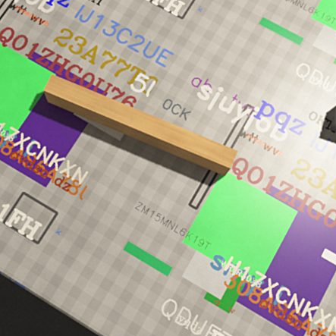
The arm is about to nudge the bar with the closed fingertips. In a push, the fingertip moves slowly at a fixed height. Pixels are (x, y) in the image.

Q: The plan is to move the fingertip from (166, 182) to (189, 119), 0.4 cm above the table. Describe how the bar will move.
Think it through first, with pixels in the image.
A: In the image, it goes mostly up.
The center of mass is at (139, 125).
The push's line passes right of the center of mass.
Pushing up, right of the center of mass, turns it counterclockwise.
Answer: It slides, and turns counterclockwise by about 25° (seen from above).
